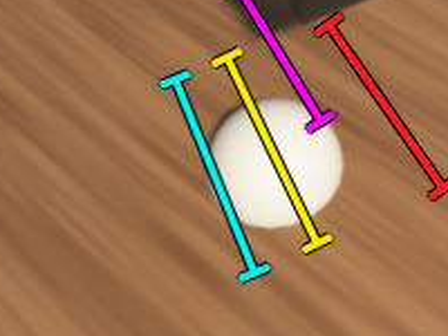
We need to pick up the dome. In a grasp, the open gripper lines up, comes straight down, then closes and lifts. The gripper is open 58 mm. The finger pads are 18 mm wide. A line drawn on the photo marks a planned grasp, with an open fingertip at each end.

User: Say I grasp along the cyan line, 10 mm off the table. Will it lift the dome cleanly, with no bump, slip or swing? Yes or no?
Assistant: No
